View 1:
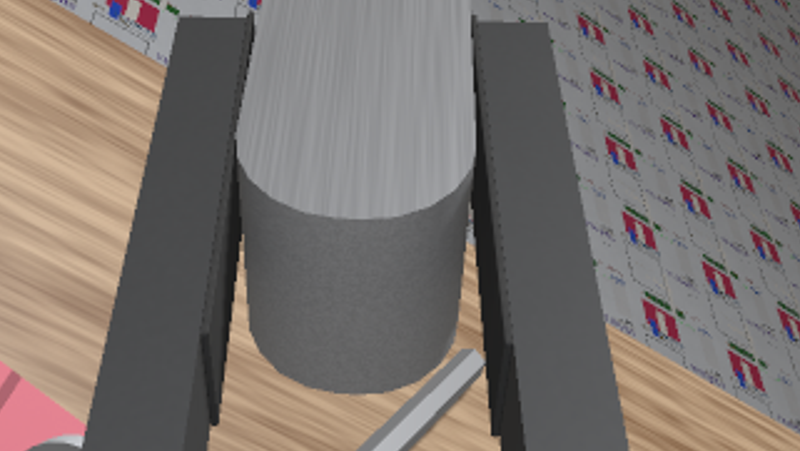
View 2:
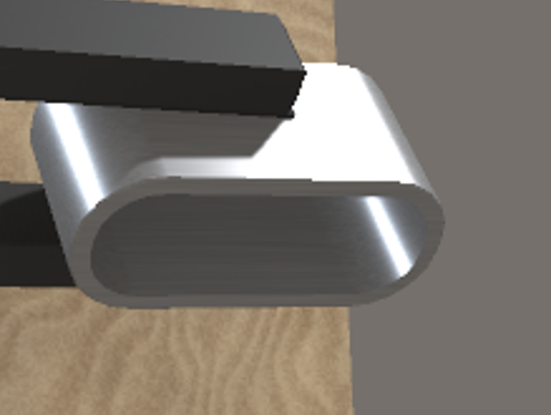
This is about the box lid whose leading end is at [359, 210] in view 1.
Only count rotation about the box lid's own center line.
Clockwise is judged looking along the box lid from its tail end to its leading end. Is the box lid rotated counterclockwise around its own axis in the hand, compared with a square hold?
no
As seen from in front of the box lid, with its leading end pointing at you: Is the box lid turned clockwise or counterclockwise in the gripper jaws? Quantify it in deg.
counterclockwise, 2.0°
